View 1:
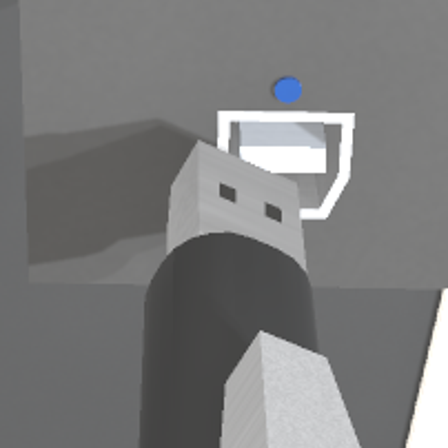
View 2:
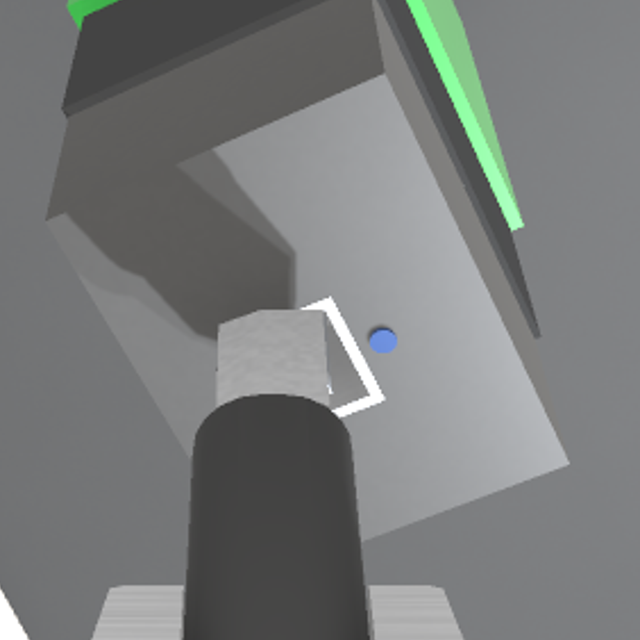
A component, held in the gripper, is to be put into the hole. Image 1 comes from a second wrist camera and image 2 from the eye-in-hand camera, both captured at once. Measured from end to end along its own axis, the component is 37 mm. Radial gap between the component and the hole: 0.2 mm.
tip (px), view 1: (224, 198)
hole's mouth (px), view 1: (283, 165)
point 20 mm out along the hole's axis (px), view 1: (299, 329)
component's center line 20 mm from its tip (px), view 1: (230, 372)
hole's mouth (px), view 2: (301, 371)
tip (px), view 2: (270, 356)
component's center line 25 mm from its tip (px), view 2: (275, 591)
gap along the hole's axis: 3.8 mm
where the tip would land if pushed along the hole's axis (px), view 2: (269, 328)
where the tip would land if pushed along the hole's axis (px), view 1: (223, 170)
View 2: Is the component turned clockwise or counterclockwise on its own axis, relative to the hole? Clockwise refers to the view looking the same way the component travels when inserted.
clockwise
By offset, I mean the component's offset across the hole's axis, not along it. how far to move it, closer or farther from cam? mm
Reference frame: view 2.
farther, 3.9 mm
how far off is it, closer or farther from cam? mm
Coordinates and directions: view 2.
closer, 3.9 mm
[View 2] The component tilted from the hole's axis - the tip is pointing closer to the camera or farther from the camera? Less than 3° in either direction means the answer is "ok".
ok
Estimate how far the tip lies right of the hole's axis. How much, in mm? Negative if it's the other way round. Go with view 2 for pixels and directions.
-2.2
